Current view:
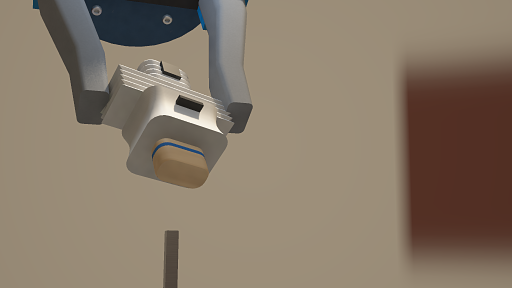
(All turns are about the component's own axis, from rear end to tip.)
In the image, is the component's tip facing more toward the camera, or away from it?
toward

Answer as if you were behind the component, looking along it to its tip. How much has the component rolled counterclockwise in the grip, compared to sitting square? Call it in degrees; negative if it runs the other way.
15.9

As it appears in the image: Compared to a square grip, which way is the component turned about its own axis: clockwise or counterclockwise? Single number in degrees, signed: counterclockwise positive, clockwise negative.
-15.9

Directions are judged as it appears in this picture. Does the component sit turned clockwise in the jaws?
yes
